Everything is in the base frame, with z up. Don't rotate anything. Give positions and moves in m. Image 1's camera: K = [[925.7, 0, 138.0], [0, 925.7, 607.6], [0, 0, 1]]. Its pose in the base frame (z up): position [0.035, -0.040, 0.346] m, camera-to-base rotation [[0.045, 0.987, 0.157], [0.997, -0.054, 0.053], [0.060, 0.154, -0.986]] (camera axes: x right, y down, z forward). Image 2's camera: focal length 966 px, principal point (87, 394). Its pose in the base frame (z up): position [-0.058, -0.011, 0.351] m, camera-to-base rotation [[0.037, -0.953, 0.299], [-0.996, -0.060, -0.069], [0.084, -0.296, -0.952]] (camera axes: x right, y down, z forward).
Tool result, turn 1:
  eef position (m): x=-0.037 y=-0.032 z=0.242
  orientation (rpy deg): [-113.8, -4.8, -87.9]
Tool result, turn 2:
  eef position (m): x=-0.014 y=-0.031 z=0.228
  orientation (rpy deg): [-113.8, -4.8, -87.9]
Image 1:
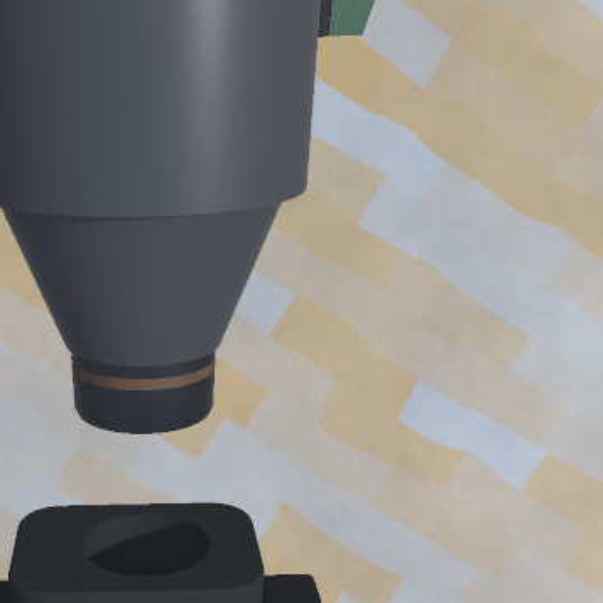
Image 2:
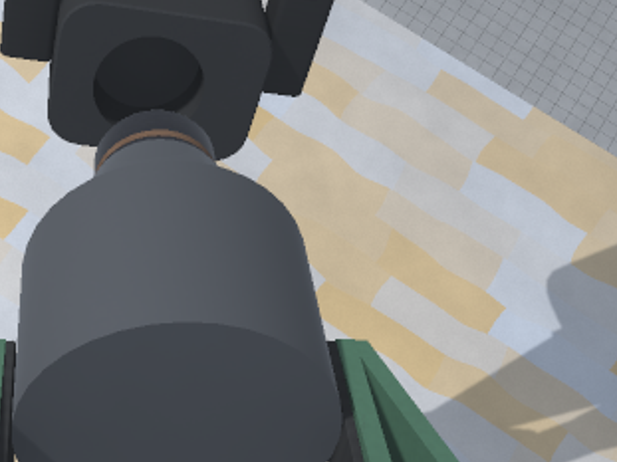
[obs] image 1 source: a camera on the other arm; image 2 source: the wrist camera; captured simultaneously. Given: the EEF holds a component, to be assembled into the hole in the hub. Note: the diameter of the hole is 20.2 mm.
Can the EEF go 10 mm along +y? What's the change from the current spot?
x=0.000 y=0.010 z=0.000
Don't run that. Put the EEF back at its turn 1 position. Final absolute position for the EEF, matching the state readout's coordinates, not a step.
x=-0.037 y=-0.032 z=0.242
